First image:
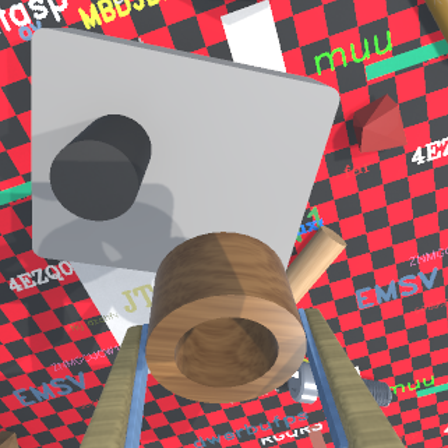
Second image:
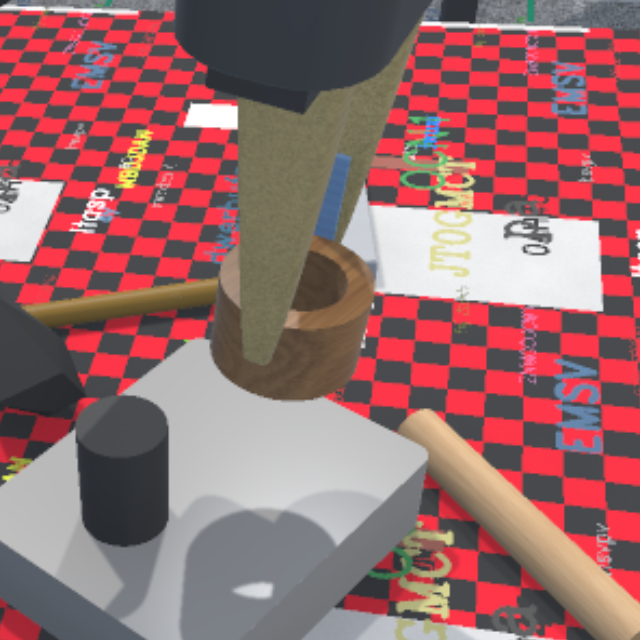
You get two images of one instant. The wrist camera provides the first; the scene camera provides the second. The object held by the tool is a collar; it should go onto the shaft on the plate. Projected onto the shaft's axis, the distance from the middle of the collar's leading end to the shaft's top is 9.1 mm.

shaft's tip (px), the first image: (94, 182)
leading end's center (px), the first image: (220, 285)
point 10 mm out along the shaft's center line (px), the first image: (83, 199)
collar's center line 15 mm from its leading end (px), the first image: (224, 331)
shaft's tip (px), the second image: (121, 425)
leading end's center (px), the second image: (283, 351)
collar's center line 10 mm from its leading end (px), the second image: (289, 317)
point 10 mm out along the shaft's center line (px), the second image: (119, 392)
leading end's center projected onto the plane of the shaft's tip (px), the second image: (281, 381)
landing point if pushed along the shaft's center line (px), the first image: (219, 265)

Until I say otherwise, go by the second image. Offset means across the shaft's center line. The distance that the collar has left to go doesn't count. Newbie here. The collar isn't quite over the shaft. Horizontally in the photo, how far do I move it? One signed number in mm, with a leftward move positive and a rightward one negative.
+36 mm

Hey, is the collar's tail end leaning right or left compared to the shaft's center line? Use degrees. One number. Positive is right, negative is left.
5

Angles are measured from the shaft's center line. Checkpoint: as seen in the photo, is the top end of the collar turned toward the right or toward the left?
right

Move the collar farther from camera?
No

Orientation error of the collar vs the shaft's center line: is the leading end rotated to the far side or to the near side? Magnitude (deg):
2° to the far side
